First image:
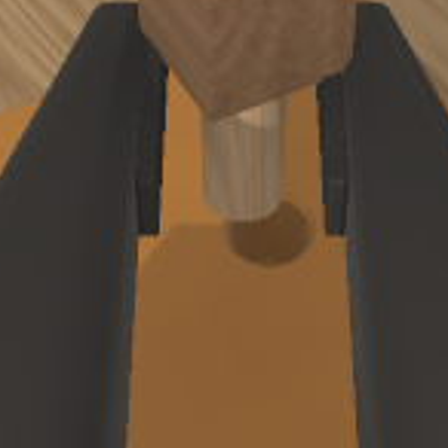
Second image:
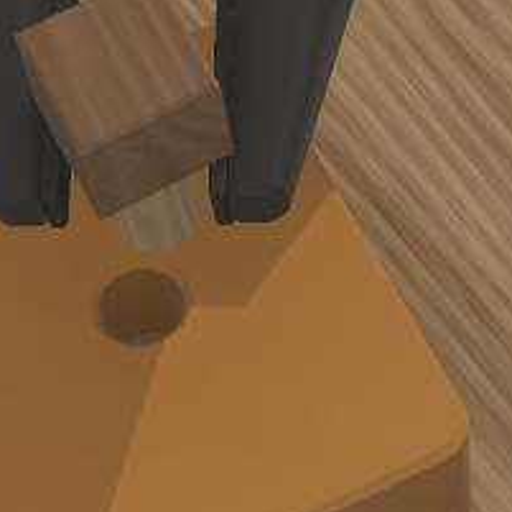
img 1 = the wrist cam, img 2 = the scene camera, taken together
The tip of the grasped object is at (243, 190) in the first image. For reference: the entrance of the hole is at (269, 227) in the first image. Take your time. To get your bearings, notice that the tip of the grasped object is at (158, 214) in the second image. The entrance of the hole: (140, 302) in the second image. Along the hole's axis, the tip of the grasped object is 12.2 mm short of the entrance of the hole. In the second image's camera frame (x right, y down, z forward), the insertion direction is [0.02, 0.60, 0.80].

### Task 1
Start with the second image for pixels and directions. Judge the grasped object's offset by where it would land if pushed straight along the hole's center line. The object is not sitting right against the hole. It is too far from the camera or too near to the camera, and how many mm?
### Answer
Too far from the camera, by 2.8 mm.

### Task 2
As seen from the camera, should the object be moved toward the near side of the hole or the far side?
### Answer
near
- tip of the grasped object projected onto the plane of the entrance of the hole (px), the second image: (168, 275)
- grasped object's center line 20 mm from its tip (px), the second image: (135, 130)
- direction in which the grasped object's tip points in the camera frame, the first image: [0.00, 0.74, 0.67]
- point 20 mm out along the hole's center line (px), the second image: (122, 203)

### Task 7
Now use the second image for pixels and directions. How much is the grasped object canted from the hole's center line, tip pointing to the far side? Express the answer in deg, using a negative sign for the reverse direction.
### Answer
6.4

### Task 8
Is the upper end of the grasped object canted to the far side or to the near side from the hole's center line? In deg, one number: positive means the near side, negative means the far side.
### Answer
6.4

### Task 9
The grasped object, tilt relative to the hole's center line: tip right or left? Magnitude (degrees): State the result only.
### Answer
right, 2.4 degrees

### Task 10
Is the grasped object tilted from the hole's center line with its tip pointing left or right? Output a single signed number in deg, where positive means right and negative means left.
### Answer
2.4
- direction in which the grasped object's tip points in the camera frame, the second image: [0.04, 0.50, 0.87]
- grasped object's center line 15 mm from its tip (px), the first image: (243, 90)
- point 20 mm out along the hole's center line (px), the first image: (269, 121)
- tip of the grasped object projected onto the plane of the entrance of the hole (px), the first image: (245, 253)

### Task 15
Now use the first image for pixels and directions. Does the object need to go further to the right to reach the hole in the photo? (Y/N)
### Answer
Y

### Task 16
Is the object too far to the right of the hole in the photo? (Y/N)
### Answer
N
